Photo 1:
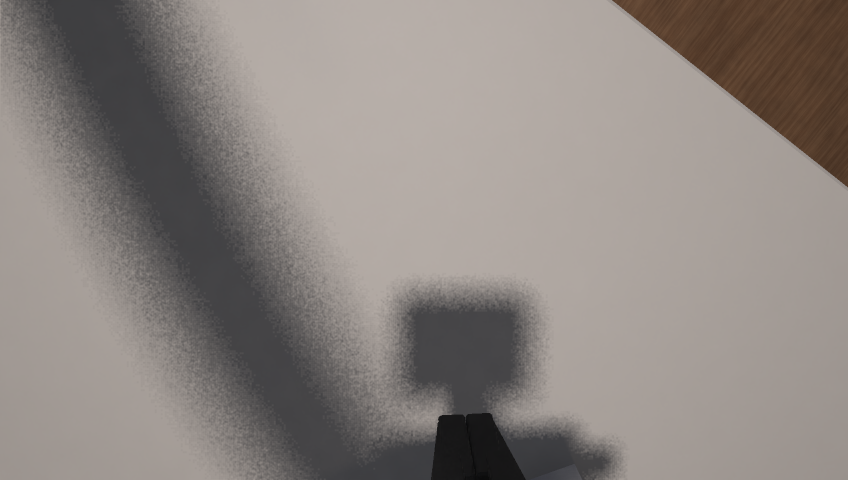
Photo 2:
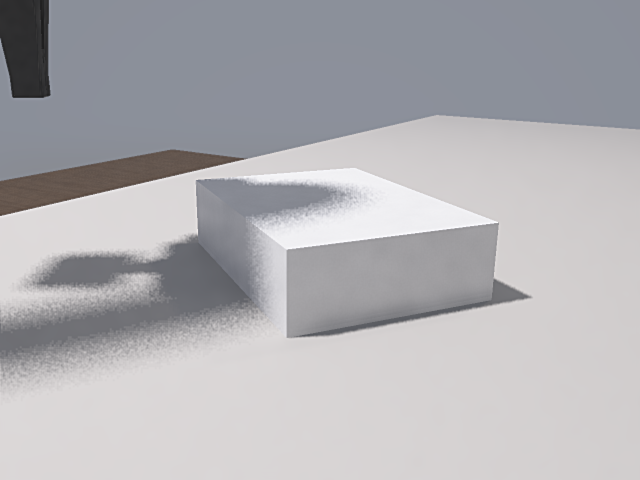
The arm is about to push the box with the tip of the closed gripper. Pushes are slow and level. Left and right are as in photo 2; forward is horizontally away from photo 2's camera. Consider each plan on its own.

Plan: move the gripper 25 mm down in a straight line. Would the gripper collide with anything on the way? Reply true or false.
false

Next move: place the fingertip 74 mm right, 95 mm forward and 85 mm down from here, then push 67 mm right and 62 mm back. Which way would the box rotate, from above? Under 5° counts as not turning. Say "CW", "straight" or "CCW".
straight

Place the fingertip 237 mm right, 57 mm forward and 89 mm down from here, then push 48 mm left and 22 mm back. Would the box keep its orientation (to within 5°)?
Yes.
